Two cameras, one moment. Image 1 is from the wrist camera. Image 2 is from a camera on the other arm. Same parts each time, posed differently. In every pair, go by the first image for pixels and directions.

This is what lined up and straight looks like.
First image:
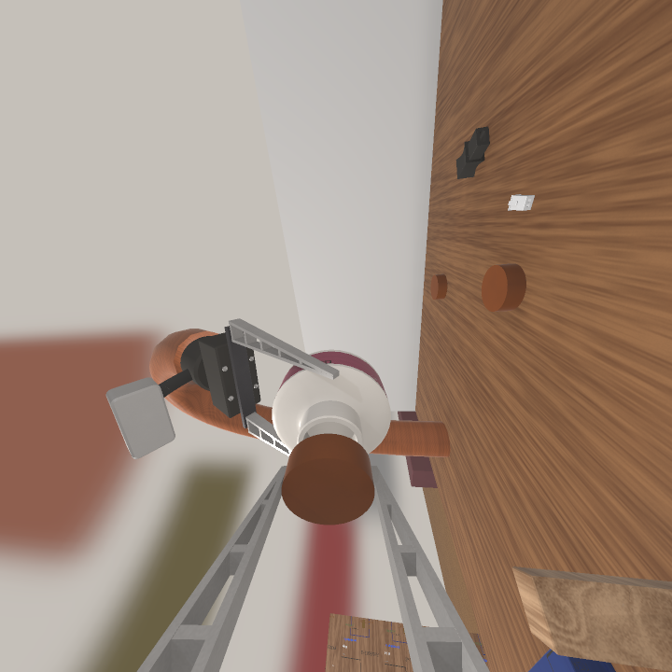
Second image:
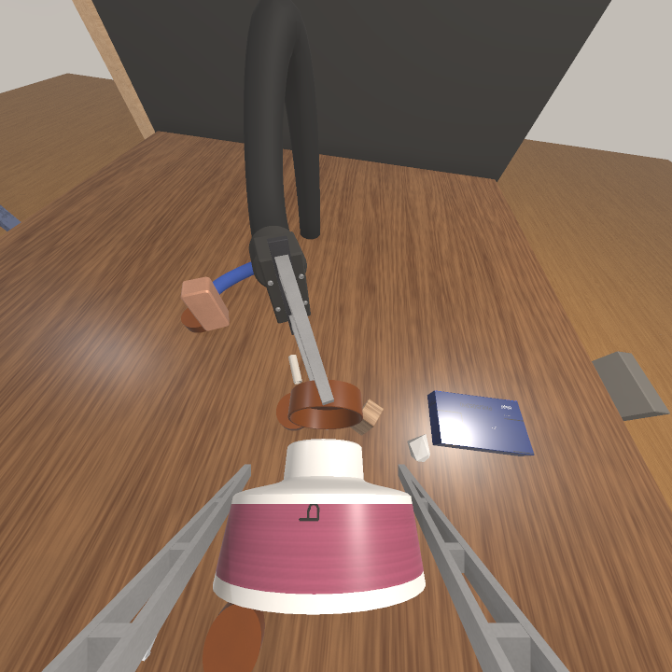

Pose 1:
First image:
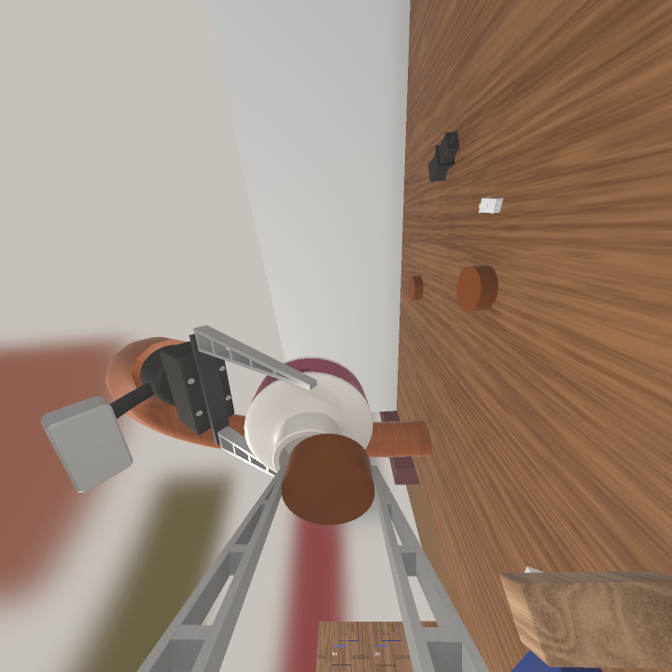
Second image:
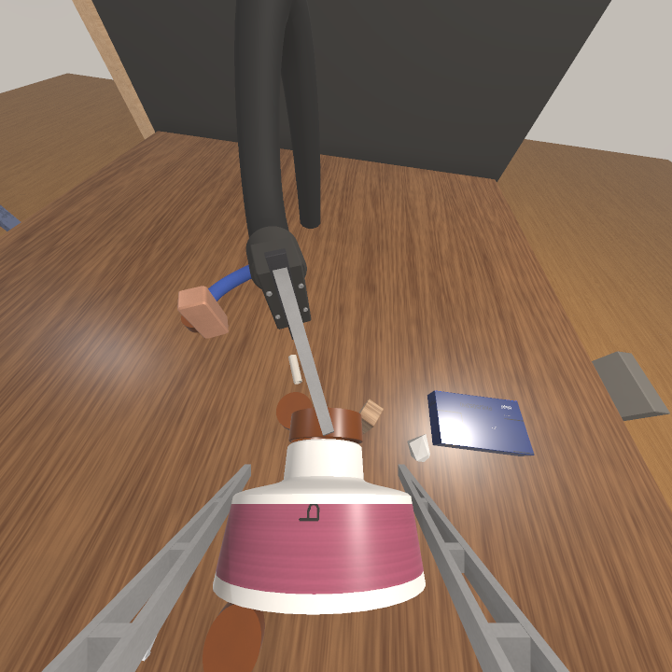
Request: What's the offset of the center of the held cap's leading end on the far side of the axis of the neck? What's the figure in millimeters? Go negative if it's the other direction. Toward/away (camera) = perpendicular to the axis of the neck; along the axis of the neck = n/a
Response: -0.3
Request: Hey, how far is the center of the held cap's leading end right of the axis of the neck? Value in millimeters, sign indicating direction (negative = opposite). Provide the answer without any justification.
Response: 12.1
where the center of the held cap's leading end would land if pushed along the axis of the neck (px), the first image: (328, 458)

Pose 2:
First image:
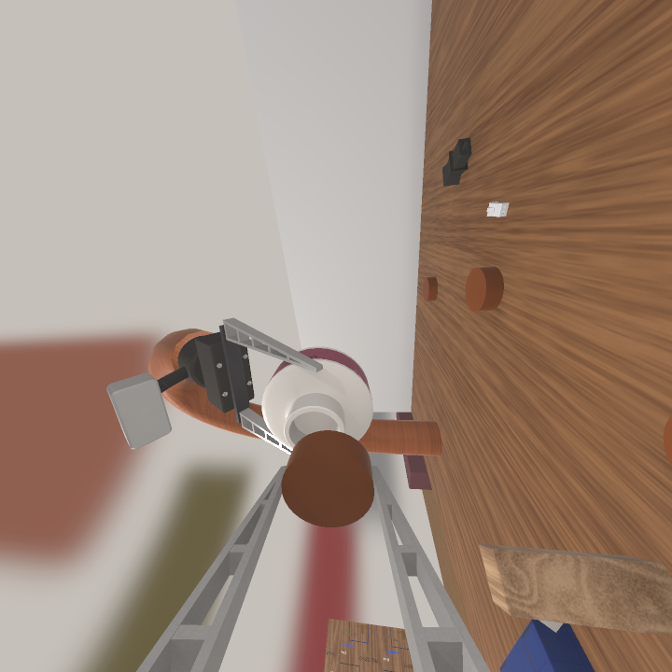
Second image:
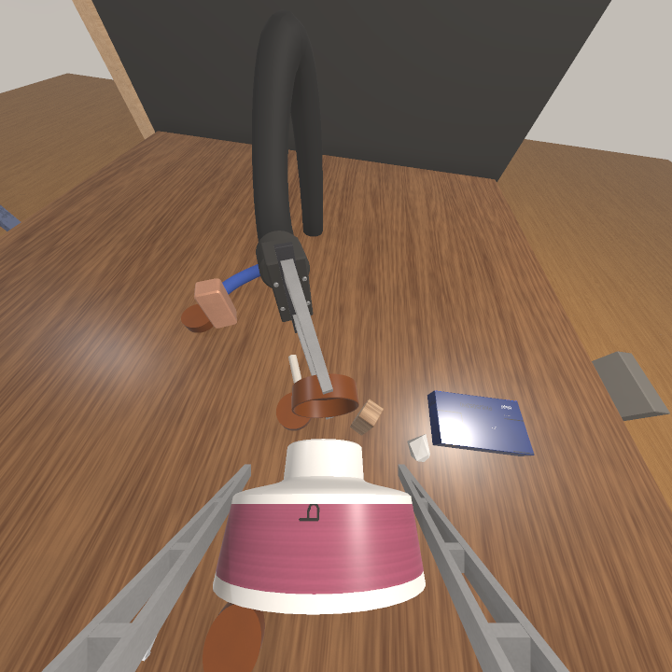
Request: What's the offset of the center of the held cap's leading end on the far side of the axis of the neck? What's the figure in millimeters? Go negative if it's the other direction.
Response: -2.0
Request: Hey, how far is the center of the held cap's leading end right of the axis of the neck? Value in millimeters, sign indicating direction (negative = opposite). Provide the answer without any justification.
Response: 12.1
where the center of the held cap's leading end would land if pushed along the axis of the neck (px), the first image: (331, 432)

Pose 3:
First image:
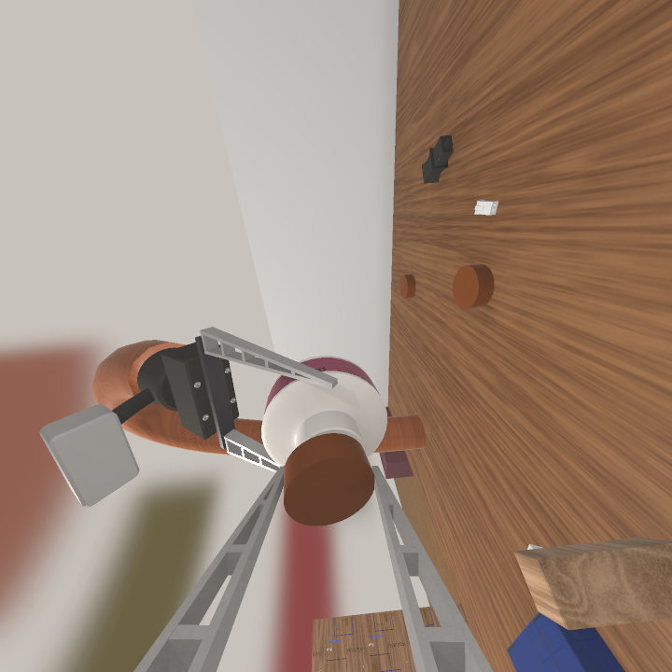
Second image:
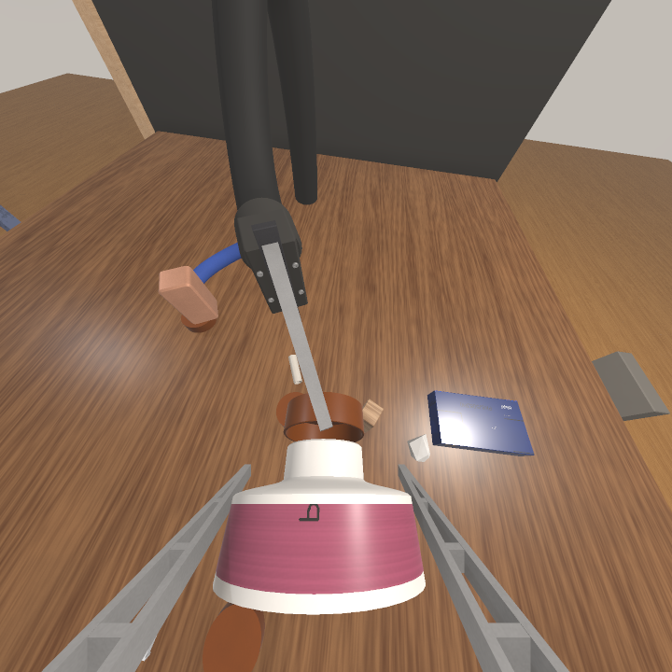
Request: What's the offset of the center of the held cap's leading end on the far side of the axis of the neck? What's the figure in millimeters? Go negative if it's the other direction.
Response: -0.9
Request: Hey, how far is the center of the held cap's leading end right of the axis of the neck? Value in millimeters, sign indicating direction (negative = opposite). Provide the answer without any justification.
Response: -4.1
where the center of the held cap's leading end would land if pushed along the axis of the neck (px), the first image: (325, 458)
